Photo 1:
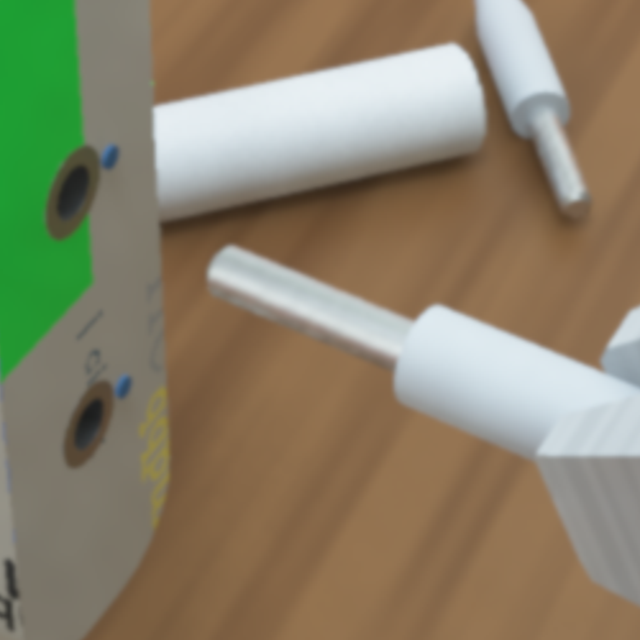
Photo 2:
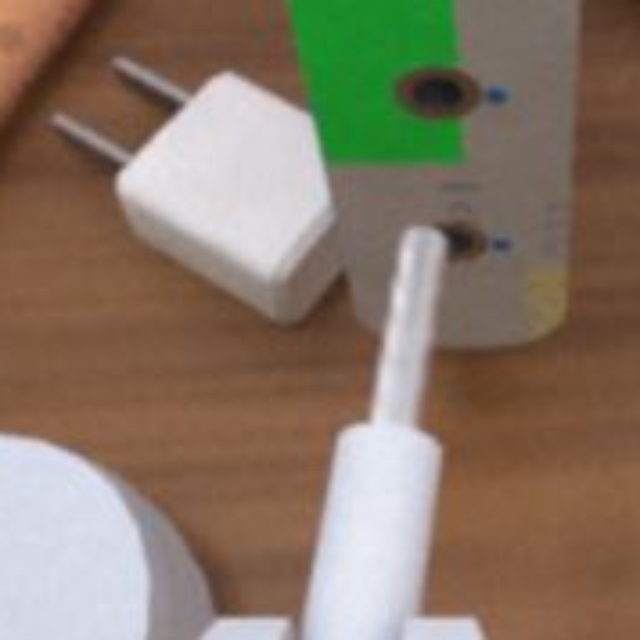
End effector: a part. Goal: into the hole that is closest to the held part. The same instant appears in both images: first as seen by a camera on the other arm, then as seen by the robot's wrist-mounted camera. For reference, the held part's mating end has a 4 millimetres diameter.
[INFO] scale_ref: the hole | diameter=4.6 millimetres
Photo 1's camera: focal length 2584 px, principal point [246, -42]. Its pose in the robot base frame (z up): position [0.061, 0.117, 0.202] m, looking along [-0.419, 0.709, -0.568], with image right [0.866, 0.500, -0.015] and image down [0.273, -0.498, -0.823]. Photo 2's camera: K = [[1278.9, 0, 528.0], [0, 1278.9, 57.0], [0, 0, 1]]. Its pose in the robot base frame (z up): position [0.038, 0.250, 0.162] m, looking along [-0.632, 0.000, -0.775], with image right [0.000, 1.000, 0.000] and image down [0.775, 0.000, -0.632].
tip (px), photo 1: [217, 268]
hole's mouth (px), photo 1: [72, 192]
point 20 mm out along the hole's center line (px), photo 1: [299, 276]
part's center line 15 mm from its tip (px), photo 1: [386, 339]
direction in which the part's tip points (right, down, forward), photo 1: [-0.82, -0.29, 0.50]
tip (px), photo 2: [425, 235]
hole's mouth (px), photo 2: [437, 93]
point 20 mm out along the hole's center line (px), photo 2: [425, 300]
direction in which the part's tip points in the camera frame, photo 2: [0.09, -0.75, 0.66]
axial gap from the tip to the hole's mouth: 13.3 mm
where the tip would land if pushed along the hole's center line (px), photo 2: [432, 104]
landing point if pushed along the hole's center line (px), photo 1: [70, 212]

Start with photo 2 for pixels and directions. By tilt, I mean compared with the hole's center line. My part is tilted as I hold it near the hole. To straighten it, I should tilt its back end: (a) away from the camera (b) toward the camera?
a

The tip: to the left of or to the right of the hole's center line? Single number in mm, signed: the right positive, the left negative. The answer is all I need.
-0.4

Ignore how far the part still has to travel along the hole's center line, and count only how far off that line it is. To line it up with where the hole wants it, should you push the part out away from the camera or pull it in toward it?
Pull in

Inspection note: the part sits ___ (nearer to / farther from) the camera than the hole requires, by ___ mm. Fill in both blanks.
Farther from, 1.7 mm

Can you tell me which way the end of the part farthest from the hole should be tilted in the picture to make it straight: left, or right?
Right

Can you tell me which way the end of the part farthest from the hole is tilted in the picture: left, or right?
Left
